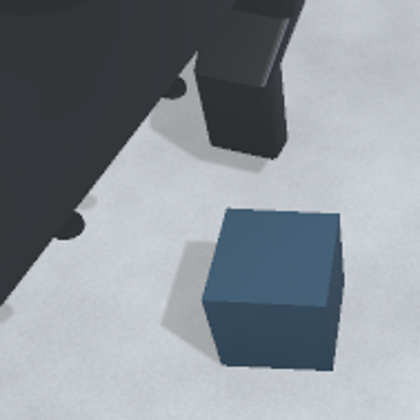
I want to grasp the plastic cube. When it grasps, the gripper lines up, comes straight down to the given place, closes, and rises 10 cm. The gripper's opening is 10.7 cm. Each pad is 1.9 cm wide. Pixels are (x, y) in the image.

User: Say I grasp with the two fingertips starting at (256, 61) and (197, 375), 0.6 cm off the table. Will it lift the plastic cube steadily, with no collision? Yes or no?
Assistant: No
